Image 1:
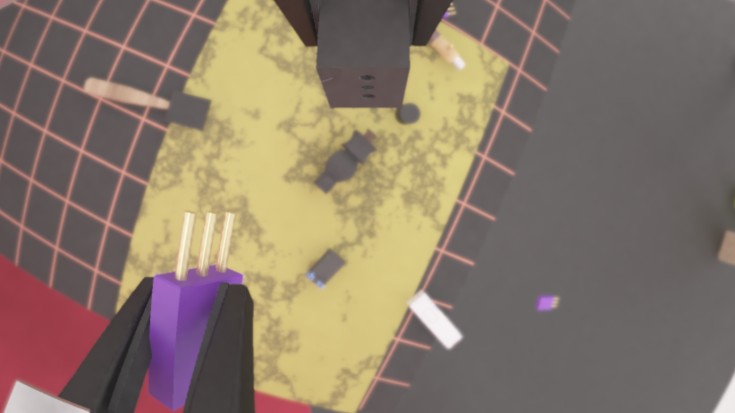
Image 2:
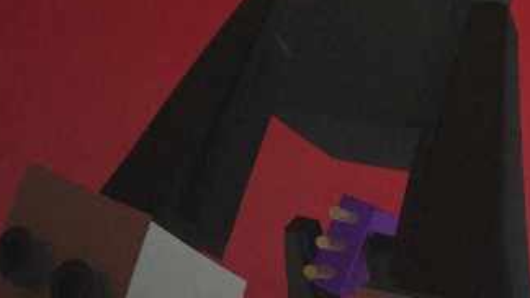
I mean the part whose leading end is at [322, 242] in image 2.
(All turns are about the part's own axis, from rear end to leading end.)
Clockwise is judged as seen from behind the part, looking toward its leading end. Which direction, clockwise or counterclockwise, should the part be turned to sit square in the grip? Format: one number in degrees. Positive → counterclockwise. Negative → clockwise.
-16
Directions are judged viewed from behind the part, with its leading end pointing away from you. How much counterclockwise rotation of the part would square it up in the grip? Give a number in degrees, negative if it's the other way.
-16
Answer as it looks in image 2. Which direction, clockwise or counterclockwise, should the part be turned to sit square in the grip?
counterclockwise
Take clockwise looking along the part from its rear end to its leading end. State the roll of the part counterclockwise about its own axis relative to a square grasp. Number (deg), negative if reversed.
+16
